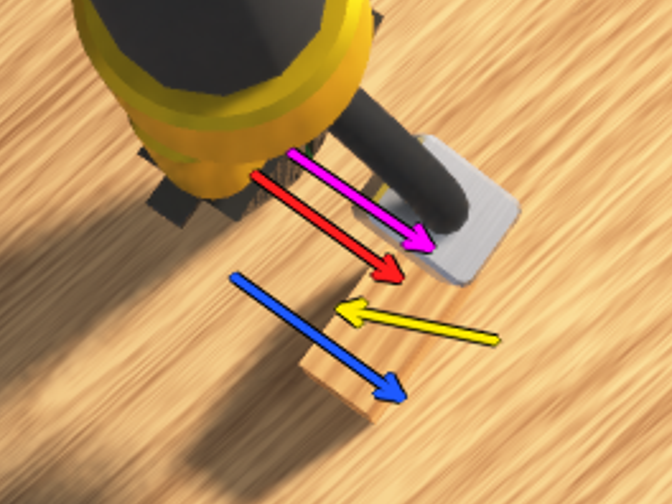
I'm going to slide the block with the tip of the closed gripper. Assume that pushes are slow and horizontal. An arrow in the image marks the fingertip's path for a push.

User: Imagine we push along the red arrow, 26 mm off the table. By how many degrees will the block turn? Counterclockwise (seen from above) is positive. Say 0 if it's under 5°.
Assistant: -16
